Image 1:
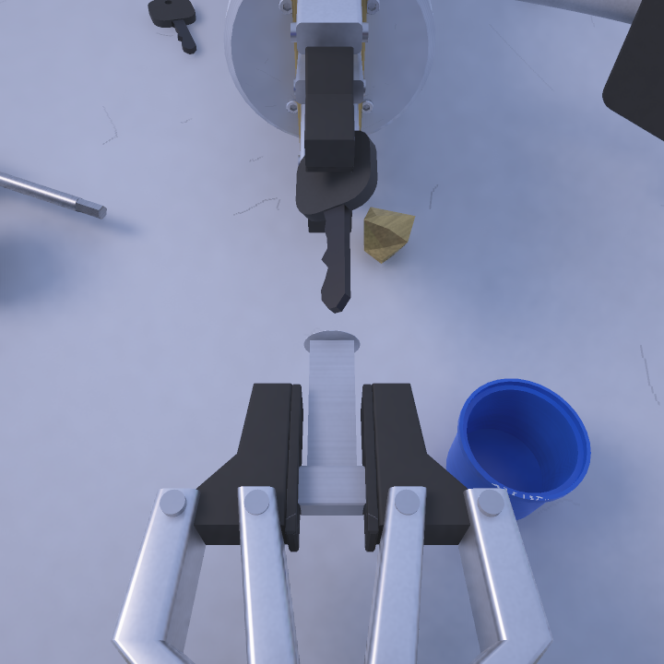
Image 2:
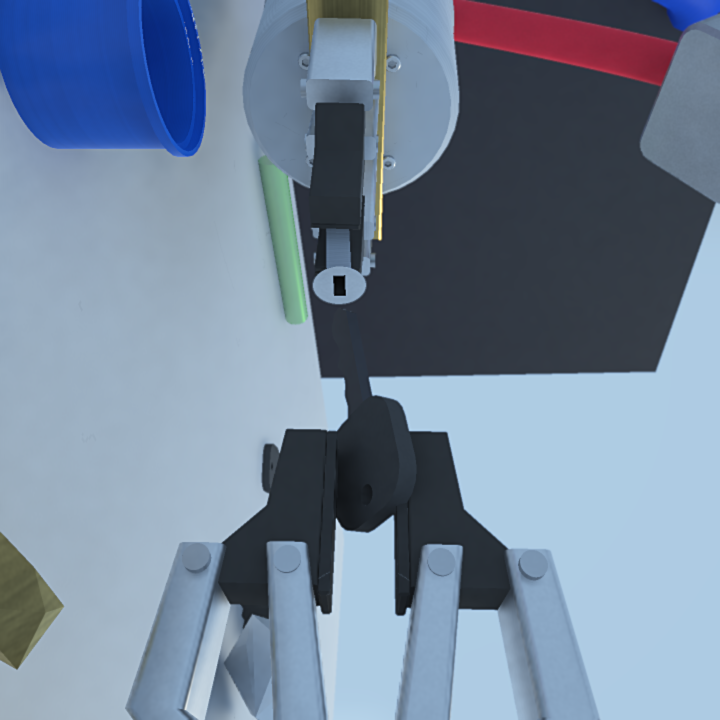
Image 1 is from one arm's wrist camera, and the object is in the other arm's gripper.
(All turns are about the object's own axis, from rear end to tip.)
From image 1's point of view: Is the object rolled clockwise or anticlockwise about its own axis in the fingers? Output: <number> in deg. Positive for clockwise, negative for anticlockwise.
-31
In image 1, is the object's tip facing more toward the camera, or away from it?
Toward
